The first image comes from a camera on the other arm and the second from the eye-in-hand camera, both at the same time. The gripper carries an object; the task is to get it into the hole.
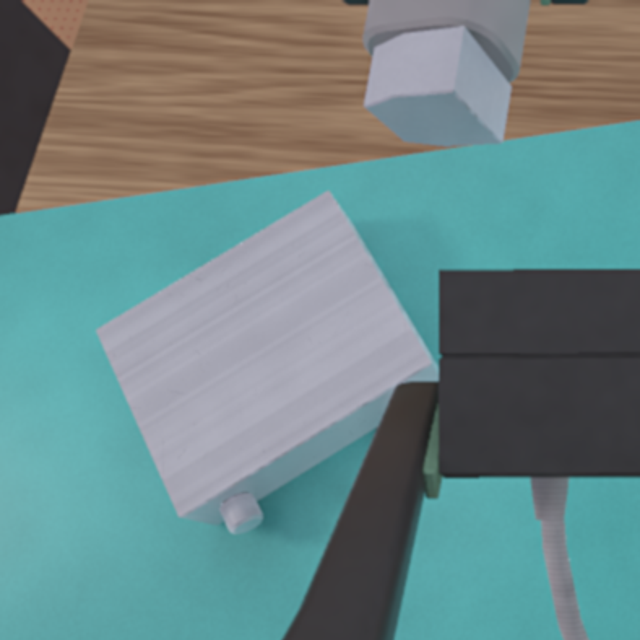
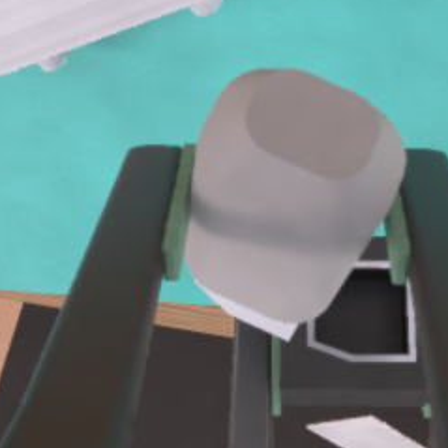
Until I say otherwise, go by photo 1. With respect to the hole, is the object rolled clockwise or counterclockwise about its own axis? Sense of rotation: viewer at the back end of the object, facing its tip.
Clockwise
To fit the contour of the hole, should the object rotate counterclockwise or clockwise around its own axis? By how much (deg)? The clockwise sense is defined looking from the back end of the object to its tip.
23 degrees counterclockwise
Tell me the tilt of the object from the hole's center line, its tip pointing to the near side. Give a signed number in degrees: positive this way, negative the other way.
+4
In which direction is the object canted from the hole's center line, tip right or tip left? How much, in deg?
9 degrees left
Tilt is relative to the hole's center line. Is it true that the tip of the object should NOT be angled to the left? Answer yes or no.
yes
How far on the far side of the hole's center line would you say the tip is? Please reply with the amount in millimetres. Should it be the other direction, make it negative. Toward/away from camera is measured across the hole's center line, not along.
+1.4
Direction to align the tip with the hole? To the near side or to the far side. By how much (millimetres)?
1.4 mm to the near side
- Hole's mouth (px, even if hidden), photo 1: (548, 287)
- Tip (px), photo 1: (430, 122)
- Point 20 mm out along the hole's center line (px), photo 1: (548, 136)
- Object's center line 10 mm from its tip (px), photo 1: (442, 52)
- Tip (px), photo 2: (258, 274)
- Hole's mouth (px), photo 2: (360, 310)
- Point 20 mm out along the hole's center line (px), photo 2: (371, 280)
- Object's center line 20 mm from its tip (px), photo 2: (278, 218)
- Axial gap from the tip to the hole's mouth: 22.0 mm
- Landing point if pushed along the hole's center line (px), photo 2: (262, 308)
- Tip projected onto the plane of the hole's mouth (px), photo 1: (430, 288)
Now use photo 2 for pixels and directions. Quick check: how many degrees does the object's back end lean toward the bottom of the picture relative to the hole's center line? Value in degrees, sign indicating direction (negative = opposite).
-5
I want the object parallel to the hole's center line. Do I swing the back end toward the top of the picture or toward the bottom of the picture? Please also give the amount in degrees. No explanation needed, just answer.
5 degrees down
